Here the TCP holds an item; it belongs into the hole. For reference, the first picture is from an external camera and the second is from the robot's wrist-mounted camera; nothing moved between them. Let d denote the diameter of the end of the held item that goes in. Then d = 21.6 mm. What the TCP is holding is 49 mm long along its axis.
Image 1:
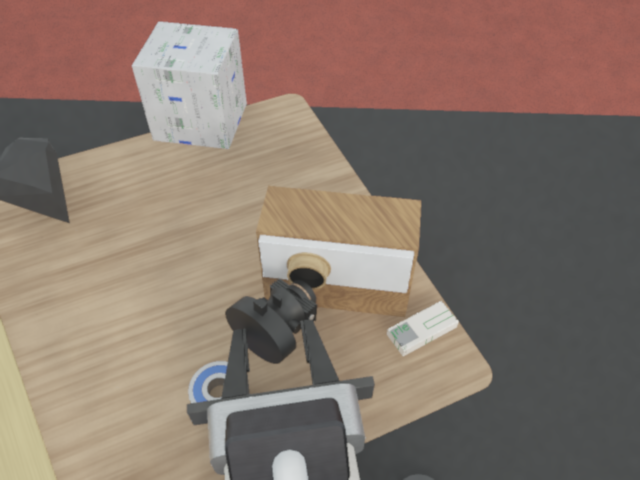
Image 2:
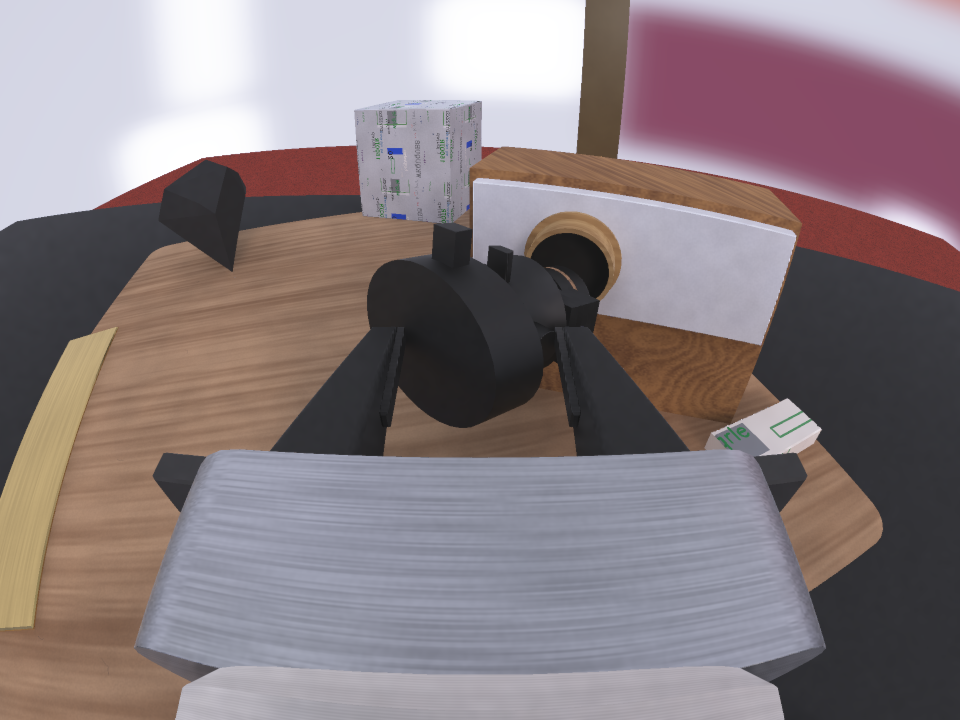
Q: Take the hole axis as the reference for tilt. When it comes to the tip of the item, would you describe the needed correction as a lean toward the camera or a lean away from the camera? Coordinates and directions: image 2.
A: Toward

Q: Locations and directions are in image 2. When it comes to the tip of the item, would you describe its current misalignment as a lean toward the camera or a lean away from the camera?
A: Away

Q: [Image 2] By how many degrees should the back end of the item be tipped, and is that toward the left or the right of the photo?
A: 34°, toward the right.

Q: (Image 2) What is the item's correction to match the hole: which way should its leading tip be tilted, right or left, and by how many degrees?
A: Left, 34 degrees

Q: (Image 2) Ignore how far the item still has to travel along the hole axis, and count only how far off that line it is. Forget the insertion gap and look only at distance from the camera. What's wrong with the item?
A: Too far from the camera.

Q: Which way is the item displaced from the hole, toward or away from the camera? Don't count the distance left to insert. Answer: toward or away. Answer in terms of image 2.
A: away
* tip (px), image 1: [305, 293]
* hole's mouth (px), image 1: [306, 278]
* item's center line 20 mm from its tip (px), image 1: [284, 309]
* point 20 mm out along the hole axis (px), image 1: [302, 303]
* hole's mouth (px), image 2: [568, 271]
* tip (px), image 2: [562, 302]
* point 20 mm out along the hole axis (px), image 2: [558, 302]
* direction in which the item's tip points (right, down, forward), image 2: [0.76, -0.26, 0.60]
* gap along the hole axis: 8 mm
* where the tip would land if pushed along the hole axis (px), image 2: [566, 290]
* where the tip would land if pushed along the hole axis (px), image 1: [306, 283]

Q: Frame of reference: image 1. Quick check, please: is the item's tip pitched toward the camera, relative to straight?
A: No

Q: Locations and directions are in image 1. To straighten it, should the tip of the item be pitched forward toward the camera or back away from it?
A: The tip should be pitched forward toward the camera.
